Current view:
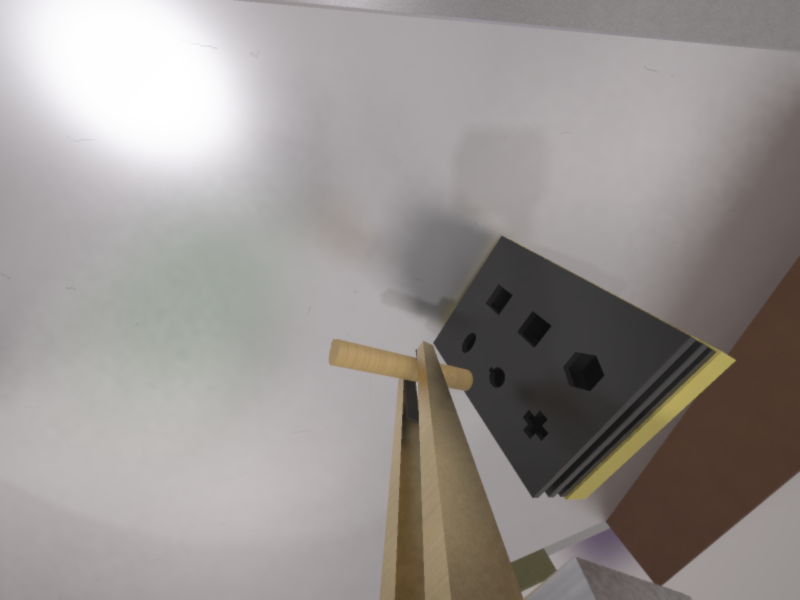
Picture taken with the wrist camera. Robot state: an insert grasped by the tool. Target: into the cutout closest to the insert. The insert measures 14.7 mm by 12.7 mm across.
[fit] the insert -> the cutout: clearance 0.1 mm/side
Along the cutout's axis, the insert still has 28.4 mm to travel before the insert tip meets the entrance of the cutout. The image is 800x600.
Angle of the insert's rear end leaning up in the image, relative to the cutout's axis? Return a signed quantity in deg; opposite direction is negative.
0
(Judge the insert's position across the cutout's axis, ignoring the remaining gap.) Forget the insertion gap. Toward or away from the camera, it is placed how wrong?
Too much toward the camera
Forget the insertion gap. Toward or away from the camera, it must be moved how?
Away from the camera
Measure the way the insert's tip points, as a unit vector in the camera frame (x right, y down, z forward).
[0.84, 0.28, 0.47]
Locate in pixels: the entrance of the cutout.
(496, 377)
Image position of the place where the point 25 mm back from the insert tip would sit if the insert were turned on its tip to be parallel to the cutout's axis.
(432, 373)
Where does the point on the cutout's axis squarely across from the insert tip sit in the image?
(465, 369)
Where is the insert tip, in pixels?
(465, 380)
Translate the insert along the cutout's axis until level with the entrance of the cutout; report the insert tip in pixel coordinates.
(497, 387)
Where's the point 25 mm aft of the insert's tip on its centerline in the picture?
(432, 373)
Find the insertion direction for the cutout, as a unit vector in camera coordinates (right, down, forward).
[0.84, 0.28, 0.47]
